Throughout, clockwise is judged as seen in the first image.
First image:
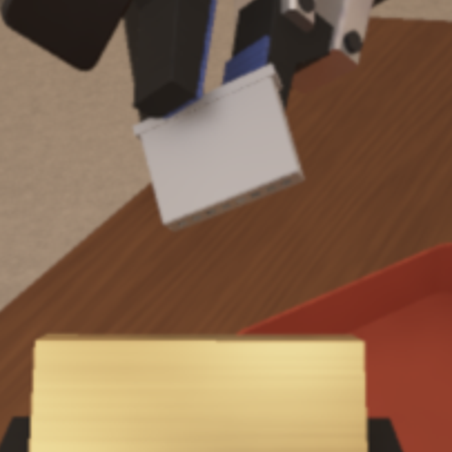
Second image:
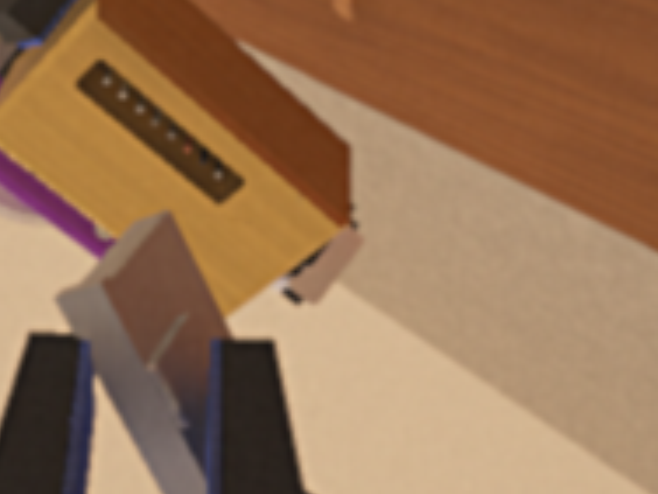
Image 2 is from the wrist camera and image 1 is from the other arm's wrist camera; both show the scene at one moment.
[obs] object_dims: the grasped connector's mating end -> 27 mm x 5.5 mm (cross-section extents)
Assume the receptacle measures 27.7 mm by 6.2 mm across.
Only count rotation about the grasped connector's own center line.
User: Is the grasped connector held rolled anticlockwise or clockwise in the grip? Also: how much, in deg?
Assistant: clockwise, 29 degrees
